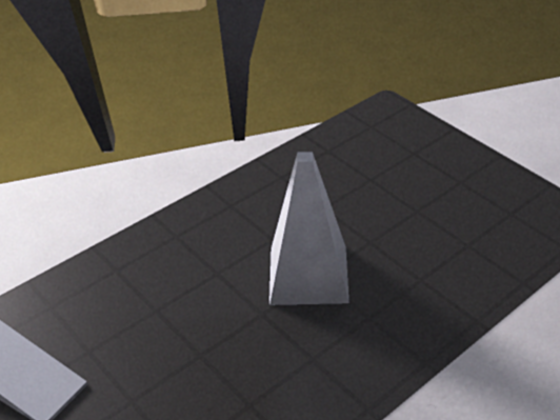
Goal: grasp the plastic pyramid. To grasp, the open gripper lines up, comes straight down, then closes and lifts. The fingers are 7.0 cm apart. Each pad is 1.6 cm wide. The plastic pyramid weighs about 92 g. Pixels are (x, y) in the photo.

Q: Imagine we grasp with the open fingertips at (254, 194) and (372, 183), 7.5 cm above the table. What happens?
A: It's held firmly, and lifts cleanly.
